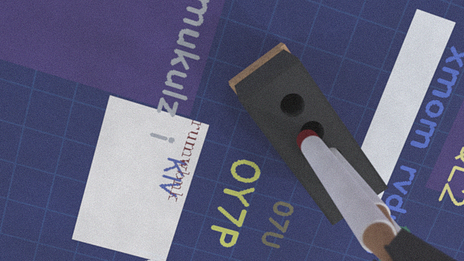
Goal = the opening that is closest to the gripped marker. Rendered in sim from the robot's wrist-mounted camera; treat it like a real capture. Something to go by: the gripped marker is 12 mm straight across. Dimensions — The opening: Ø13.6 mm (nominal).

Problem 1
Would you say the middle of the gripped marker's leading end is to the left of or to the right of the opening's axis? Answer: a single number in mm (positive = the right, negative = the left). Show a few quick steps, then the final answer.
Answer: Leading end at (306, 139), opening at (312, 132)
Gap along the axis ≈ 2.2 mm
Pushed straight in, it lands at (306, 138)
Its miss has a component of 5.7 px to the left
Scale that way ≈ 1.77 px/mm
Offset = 5.7 / 1.77 = 3.2 mm
Answer: -3.2
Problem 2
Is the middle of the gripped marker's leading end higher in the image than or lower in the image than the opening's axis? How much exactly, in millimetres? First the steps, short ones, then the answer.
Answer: Leading end at (306, 139), opening at (312, 132)
Gap along the axis ≈ 2.2 mm
Pushed straight in, it lands at (306, 138)
Its miss has a component of 5.7 px toward the bottom of the picture
Scale that way ≈ 1.72 px/mm
Offset = 5.7 / 1.72 = 3.3 mm
Answer: 3.3 mm lower
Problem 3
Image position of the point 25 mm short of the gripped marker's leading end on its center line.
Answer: (316, 152)
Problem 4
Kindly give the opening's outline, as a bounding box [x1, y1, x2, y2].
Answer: [300, 120, 324, 144]
